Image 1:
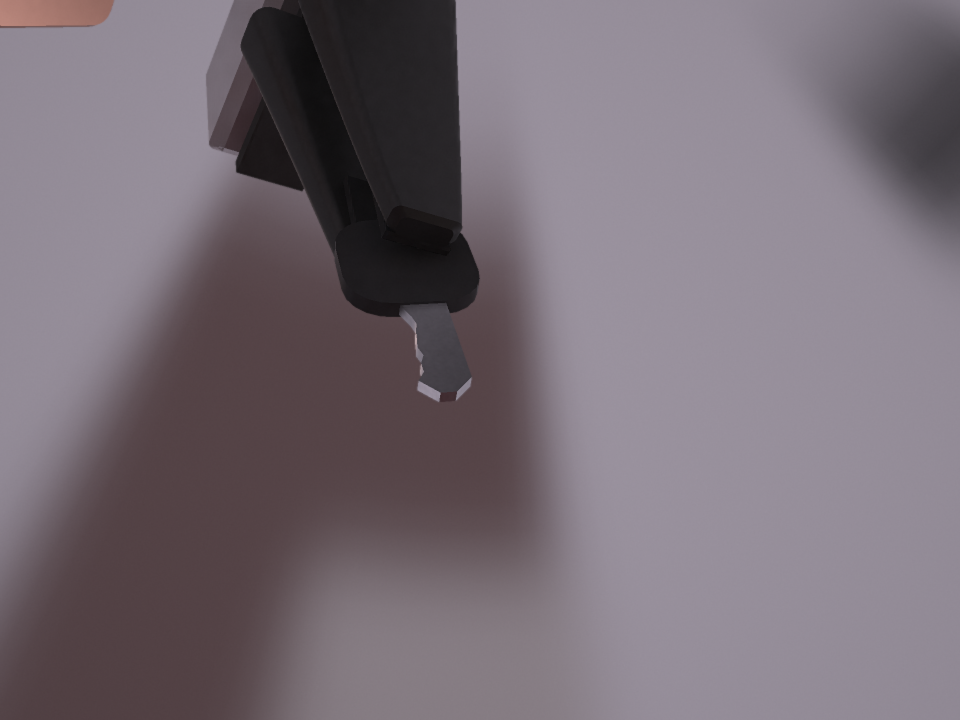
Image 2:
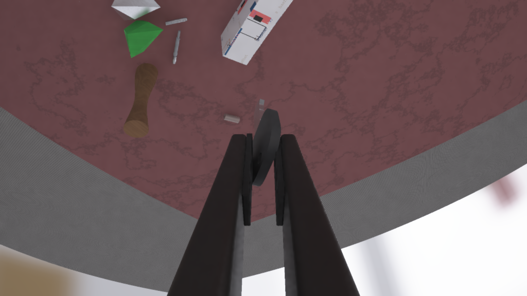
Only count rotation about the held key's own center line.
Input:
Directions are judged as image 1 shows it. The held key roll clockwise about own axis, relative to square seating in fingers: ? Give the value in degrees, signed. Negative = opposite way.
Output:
-19
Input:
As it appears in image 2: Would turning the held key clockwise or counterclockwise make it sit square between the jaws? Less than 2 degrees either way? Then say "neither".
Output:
Counterclockwise
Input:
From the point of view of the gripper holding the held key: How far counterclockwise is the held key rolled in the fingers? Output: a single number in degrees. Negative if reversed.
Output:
-19
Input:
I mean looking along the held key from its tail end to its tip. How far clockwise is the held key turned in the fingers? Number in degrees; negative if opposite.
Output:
19
